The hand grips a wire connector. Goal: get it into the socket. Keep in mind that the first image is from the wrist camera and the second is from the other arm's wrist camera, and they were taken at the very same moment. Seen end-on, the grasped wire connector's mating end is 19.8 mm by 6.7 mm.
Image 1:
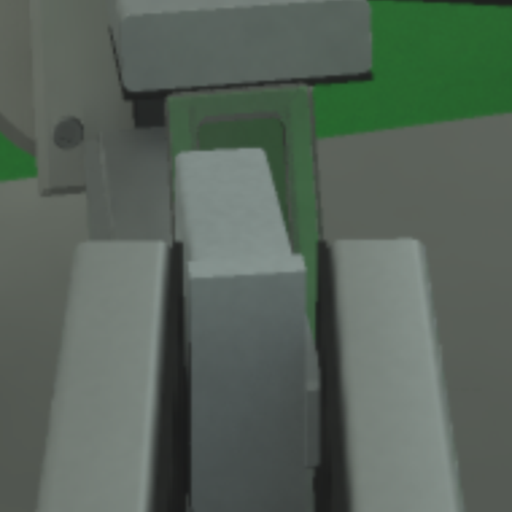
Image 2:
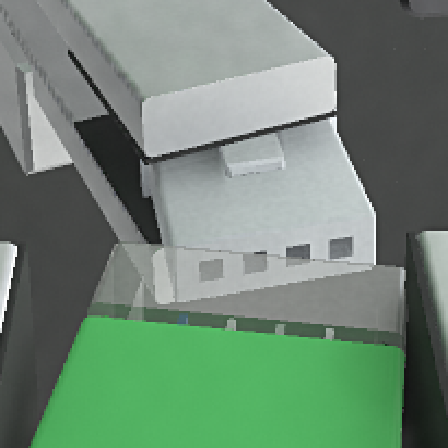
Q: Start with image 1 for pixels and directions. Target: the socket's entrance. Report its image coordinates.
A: (248, 249)
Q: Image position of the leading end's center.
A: (220, 273)
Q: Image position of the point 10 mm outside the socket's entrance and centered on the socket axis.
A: (250, 270)
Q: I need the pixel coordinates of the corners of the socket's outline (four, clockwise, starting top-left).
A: (195, 123), (284, 116), (302, 379), (211, 387)
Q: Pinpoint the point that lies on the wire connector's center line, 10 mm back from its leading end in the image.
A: (233, 348)
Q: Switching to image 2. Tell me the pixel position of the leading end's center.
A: (276, 258)
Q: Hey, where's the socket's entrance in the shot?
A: (259, 313)
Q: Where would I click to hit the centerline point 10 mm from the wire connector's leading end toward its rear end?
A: (255, 195)
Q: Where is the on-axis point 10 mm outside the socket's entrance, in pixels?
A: (274, 246)
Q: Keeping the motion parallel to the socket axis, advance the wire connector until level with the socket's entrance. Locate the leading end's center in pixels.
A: (260, 336)
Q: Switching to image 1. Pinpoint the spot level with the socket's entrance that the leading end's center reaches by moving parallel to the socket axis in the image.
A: (220, 250)
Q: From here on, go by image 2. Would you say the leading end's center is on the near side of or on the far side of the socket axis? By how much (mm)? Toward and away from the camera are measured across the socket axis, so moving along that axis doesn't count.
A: 2 mm to the far side
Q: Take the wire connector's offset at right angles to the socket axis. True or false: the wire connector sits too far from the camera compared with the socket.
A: True
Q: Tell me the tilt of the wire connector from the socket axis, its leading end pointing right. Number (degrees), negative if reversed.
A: 20.6
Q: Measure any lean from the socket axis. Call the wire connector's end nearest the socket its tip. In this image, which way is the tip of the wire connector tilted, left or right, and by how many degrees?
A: Right, 20.6 degrees
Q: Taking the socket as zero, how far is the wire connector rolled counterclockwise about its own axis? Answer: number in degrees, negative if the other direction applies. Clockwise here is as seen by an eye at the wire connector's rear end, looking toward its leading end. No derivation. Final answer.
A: -2.6
